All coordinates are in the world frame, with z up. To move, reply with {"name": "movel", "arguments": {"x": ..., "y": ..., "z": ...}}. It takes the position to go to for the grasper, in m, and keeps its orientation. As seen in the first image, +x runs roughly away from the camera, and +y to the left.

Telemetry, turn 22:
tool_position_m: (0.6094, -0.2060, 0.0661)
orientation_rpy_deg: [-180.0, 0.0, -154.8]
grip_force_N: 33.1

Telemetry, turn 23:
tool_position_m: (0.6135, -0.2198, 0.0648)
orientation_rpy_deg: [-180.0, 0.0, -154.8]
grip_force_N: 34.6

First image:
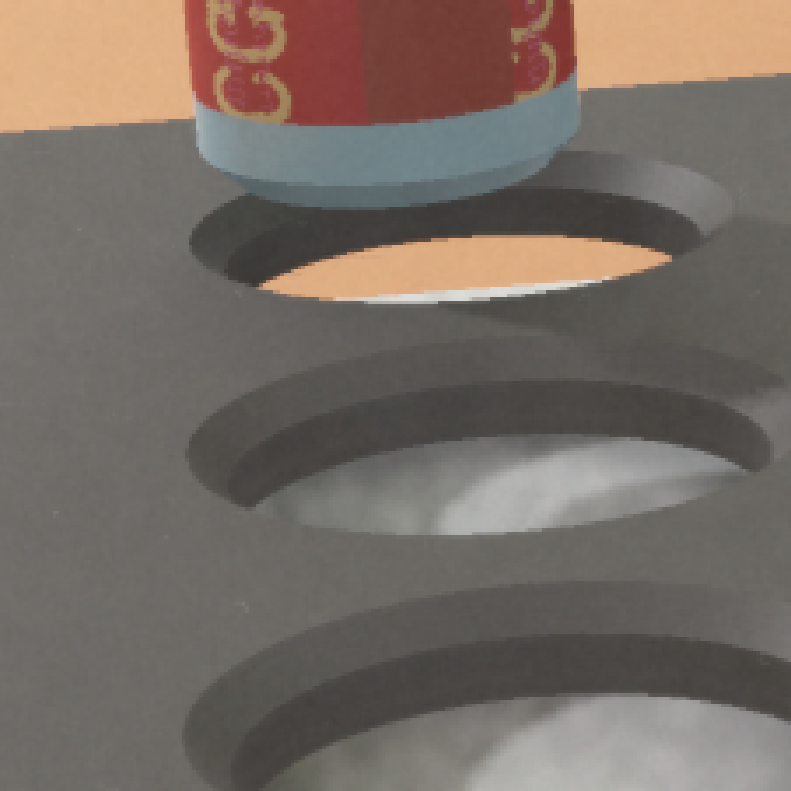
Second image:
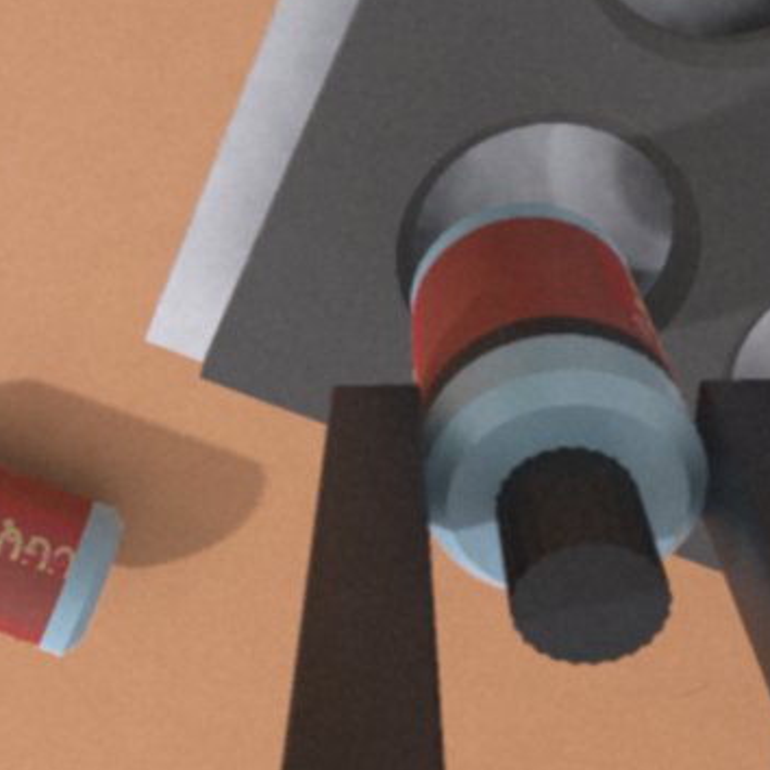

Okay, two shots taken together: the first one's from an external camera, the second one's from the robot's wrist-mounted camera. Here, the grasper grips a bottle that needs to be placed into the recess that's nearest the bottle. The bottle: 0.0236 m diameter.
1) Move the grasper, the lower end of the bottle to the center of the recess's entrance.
{"name": "movel", "arguments": {"x": 0.6115, "y": -0.2238, "z": 0.0613}}
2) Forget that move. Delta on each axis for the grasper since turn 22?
(0.0041, -0.0138, -0.0013)
